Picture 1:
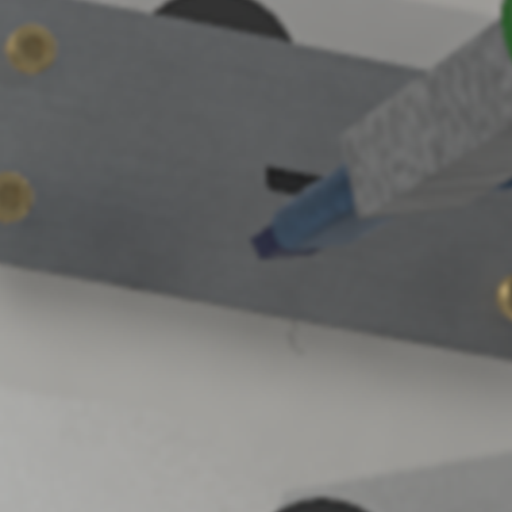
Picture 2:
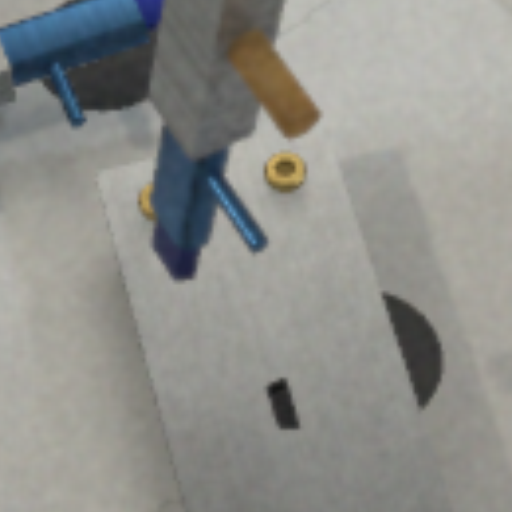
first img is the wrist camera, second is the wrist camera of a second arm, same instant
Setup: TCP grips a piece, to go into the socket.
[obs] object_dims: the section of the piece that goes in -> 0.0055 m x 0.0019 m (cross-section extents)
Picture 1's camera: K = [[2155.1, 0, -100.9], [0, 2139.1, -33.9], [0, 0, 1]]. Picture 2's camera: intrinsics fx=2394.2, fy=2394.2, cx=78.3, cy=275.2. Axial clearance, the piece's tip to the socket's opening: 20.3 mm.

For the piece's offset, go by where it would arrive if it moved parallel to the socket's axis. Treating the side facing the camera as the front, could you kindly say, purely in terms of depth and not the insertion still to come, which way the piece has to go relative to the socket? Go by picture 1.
Toward the back
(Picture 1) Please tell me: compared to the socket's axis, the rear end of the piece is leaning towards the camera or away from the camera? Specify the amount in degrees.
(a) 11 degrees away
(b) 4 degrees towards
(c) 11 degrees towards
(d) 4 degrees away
d
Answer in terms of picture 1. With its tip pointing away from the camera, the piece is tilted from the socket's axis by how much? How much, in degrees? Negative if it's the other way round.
-4
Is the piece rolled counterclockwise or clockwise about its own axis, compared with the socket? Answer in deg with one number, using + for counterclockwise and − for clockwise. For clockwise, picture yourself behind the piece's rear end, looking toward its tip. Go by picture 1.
17
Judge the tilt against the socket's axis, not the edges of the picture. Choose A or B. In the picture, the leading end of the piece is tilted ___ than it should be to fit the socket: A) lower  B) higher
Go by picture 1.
A
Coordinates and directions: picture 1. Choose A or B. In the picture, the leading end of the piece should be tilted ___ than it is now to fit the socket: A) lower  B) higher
B
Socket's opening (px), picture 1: (294, 183)
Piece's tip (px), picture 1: (283, 246)
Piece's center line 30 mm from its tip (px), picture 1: (444, 142)
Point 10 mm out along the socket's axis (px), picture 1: (334, 171)
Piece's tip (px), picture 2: (171, 260)
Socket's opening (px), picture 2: (282, 404)
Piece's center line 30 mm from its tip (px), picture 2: (211, 61)
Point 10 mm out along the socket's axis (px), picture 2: (281, 356)
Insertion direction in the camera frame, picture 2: [0.08, 0.50, 0.86]
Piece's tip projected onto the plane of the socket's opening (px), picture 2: (181, 364)
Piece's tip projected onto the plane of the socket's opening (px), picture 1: (206, 262)
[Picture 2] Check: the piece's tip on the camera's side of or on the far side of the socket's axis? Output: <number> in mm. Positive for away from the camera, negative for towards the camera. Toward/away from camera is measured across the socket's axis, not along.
5
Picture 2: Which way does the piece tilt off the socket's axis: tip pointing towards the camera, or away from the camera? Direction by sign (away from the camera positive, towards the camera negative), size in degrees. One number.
-2
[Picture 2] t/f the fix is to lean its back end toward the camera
true
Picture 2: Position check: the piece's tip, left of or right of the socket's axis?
Left
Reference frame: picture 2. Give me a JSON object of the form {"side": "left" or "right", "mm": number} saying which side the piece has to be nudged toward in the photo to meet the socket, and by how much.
{"side": "right", "mm": 10}
